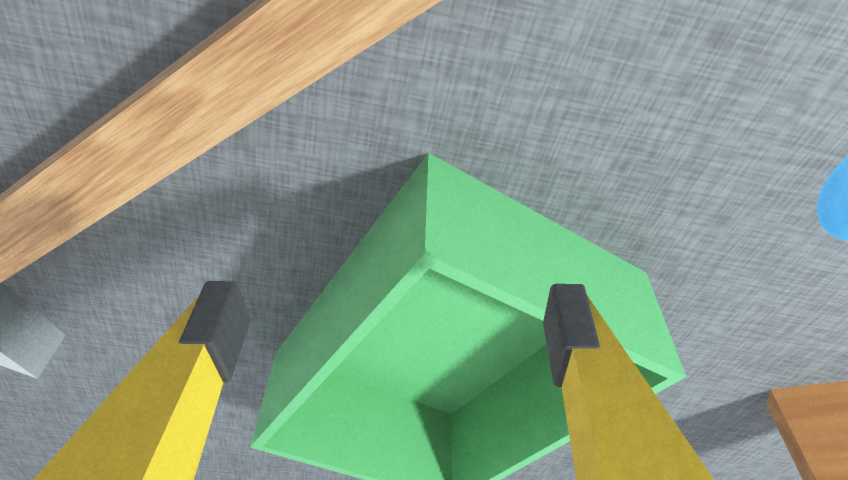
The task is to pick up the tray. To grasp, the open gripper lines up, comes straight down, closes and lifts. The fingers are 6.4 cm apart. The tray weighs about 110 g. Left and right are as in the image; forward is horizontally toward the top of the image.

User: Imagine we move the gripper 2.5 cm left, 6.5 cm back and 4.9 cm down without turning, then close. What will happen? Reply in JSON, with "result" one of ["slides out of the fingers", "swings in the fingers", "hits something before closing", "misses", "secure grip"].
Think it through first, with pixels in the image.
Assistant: Open fingertips: (255, 312) and (429, 314)
Their height above the table: 2.5 cm
Way in: clear.
The fingers overlap it by 2.3 cm from their tips.
Width at the pads: 1.2 cm
Once gripped, the pads press on it head-on.
Weight: about 110 g
Center of mass: (443, 348), 4.9 cm horizontally from the middle of where it's gripped
The pads can hold that.
Answer: {"result": "secure grip"}

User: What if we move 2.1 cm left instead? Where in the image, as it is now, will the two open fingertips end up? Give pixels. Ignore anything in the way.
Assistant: (145, 298) and (443, 301)

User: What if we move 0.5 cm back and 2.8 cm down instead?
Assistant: (278, 230) and (527, 231)
